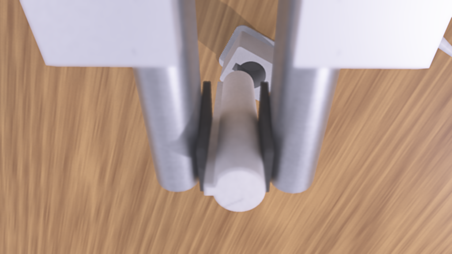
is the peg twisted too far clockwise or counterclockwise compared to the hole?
counterclockwise

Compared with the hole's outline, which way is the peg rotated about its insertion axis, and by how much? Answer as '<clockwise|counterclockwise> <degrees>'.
counterclockwise 29

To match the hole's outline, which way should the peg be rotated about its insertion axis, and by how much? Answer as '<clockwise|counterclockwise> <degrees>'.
clockwise 29

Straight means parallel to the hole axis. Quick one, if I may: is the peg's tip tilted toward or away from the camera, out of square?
Away

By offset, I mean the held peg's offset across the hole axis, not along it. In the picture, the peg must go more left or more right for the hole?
More right

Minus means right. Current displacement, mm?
4.0 mm

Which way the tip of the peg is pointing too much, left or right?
It points too much to the left.

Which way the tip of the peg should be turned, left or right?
It should be turned to the right.

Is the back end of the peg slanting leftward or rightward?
It slants rightward.
